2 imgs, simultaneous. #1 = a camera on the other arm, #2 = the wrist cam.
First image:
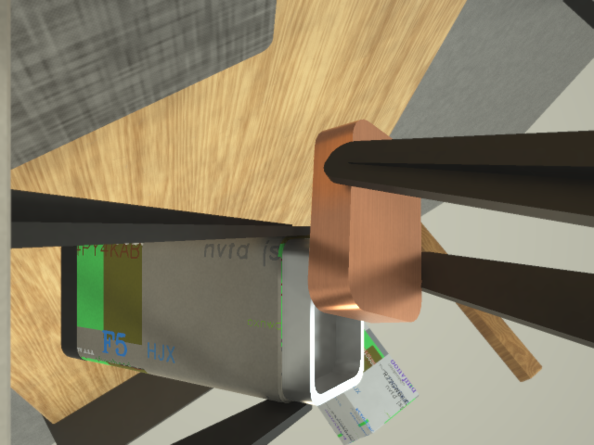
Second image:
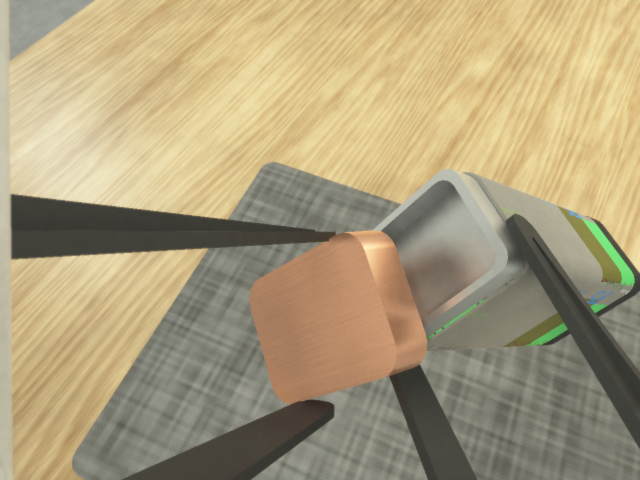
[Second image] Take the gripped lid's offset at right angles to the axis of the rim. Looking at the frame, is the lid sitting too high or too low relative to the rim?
Too low

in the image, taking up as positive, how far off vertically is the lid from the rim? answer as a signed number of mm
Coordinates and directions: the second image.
-17 mm

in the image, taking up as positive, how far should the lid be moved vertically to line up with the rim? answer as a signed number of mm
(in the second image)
+17 mm

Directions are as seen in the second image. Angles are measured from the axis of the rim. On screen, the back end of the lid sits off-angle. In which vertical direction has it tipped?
Down

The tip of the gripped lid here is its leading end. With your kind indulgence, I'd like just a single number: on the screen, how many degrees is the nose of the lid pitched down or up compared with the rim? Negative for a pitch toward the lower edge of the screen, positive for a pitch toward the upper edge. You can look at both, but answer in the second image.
+9.2°

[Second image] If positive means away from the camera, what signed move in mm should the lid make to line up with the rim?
-19 mm

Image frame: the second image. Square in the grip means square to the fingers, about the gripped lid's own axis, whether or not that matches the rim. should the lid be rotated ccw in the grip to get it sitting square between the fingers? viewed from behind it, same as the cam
no

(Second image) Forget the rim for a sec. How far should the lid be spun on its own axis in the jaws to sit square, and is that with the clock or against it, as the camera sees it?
22.9 degrees with the clock

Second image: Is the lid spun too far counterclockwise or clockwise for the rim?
Clockwise

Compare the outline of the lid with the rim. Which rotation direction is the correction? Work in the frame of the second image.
Counterclockwise

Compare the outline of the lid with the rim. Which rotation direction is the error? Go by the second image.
Clockwise

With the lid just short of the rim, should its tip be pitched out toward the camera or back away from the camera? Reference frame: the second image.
Back away from the camera

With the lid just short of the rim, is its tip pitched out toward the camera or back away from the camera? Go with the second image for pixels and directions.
Out toward the camera

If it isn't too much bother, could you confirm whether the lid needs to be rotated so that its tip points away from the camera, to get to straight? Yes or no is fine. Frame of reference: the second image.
Yes
